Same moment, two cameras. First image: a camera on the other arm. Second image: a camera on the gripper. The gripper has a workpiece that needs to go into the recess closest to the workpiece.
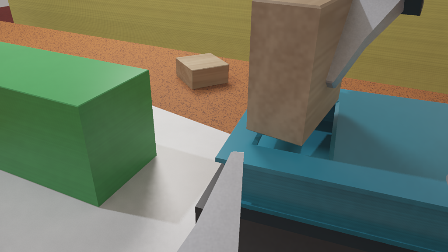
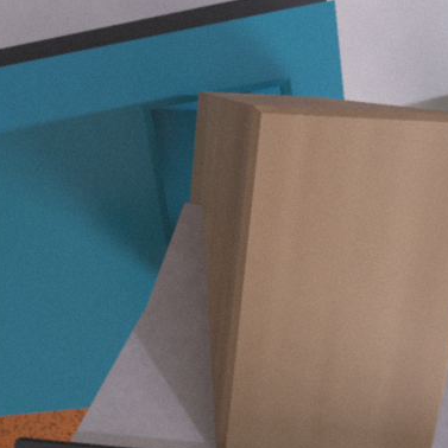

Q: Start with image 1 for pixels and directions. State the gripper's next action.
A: Roll the workpiece 13° anticlockwise, as seen from its rear end. Move the workpiece 3.1 mm to the right and 2.7 mm further from the camera. Then guide it straight in.
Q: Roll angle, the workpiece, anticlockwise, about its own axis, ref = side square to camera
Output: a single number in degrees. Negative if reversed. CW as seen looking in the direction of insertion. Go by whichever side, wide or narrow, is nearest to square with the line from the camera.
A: -19
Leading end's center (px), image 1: (295, 114)
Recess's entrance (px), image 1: (300, 120)
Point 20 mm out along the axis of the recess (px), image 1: (306, 85)
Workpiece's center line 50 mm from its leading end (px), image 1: (307, 17)
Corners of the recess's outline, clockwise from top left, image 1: (281, 93), (336, 102), (328, 157), (256, 143)
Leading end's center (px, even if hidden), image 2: (244, 206)
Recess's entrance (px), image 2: (232, 213)
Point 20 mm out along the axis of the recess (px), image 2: (247, 240)
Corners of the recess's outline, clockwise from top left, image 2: (150, 109), (282, 86), (309, 312), (187, 326)
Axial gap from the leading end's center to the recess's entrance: 4.4 mm
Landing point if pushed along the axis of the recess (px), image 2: (241, 201)
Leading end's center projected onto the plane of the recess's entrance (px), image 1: (294, 121)
